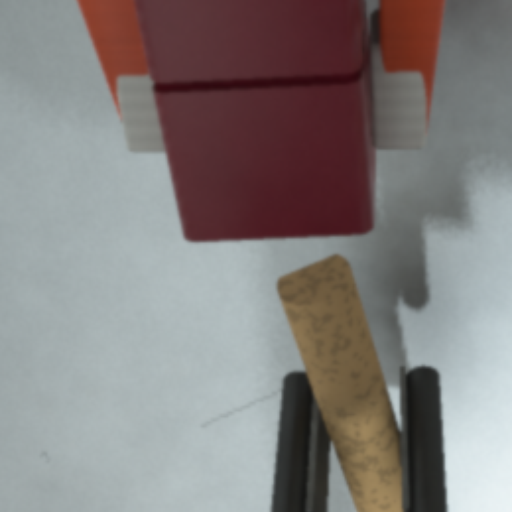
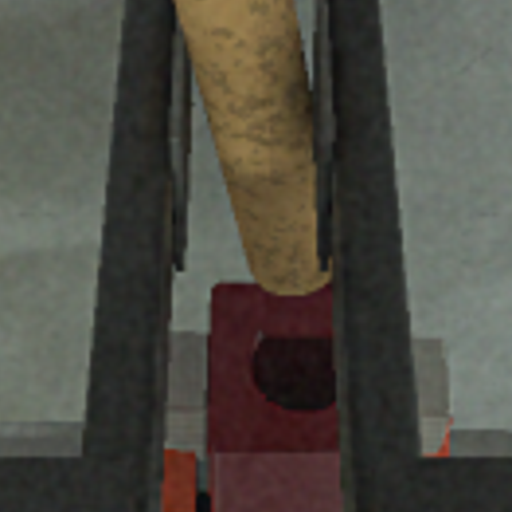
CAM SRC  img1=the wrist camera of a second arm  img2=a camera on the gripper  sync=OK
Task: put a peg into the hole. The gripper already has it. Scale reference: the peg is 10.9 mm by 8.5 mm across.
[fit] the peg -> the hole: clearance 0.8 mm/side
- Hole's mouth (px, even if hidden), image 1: (287, 185)
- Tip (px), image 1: (313, 277)
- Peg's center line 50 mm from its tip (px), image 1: (386, 497)
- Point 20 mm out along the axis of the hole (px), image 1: (303, 302)
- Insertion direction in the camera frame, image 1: [-0.05, -0.87, -0.50]
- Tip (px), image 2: (294, 254)
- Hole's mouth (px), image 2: (303, 362)
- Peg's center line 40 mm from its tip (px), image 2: (239, 22)
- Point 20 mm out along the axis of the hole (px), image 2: (308, 275)
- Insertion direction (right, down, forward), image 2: [0.00, 0.64, 0.77]
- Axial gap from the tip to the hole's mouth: 18.6 mm
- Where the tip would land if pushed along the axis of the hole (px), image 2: (291, 336)
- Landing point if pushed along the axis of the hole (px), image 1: (300, 169)
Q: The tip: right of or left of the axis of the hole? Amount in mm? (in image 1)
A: Right, 2.0 mm
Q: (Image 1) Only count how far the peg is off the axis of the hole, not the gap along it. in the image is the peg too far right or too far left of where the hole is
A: too far right
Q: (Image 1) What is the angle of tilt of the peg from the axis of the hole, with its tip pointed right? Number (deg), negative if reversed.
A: -9
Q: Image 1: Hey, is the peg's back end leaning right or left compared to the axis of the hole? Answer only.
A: Right
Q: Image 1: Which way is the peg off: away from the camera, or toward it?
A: away
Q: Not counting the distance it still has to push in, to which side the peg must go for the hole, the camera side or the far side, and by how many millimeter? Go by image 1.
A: To the camera side, 3.3 mm.
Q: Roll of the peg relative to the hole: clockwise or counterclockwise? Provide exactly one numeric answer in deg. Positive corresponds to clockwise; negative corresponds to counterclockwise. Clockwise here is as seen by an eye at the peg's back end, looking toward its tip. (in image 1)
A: 21
